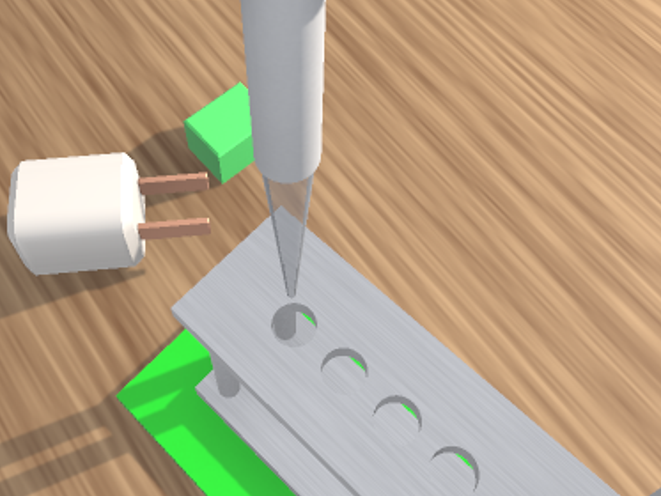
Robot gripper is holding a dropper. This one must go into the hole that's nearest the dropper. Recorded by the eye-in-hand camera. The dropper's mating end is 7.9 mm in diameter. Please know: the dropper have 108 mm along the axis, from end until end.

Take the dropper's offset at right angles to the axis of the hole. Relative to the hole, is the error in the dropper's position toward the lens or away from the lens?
Away from the lens
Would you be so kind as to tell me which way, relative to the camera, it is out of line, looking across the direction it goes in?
Away from the camera
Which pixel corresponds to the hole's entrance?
(294, 324)
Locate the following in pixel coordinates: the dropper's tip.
(291, 293)
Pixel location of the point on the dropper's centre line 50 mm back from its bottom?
(287, 147)
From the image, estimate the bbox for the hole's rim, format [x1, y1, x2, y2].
[271, 303, 317, 347]
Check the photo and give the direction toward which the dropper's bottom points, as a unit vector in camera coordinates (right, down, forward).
[0.01, 0.59, 0.81]
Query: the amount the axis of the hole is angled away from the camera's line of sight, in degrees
21°
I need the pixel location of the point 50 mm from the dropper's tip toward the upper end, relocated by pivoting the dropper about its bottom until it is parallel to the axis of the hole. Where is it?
(287, 147)
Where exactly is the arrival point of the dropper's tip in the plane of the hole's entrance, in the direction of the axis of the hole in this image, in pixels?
(291, 309)
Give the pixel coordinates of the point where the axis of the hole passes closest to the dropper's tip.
(293, 309)
